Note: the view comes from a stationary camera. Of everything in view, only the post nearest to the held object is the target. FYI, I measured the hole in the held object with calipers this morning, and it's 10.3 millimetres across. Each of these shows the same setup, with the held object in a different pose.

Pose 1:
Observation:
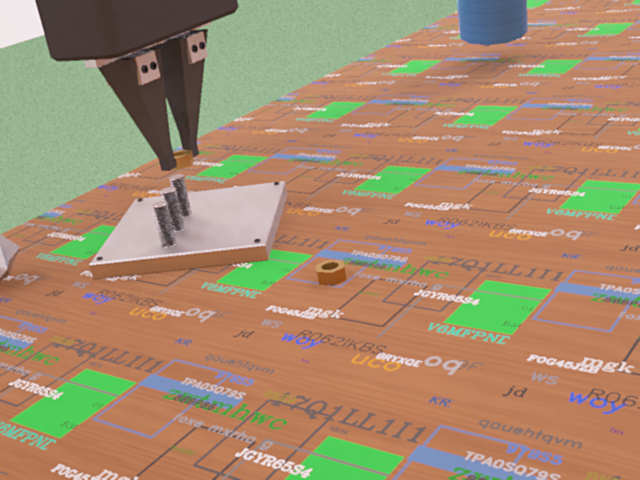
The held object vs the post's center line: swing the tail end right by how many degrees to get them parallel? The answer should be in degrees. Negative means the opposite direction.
0
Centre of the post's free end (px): [176, 176]
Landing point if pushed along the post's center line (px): [183, 176]
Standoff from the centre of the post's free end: 7.6 mm

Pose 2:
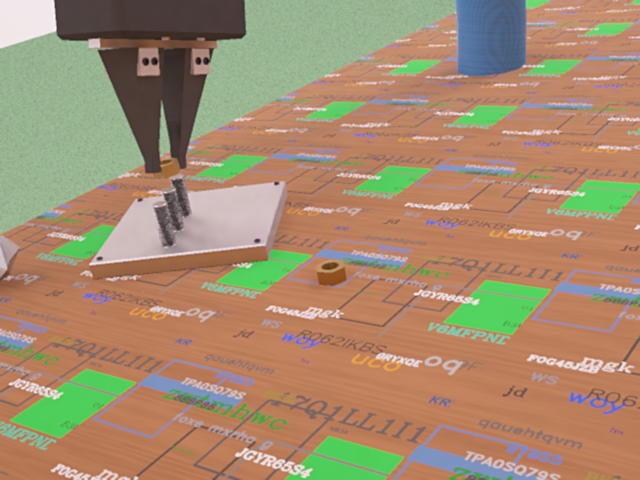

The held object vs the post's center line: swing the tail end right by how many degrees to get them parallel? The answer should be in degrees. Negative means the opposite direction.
2
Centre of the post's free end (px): [176, 176]
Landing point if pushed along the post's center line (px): [169, 180]
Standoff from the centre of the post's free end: 4.8 mm

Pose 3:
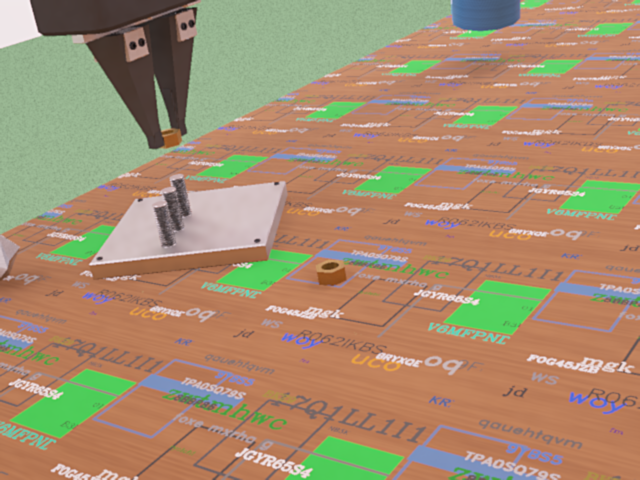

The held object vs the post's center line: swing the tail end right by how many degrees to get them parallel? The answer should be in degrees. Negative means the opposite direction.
0
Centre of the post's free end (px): [176, 176]
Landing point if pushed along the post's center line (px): [176, 176]
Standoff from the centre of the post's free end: 22.5 mm
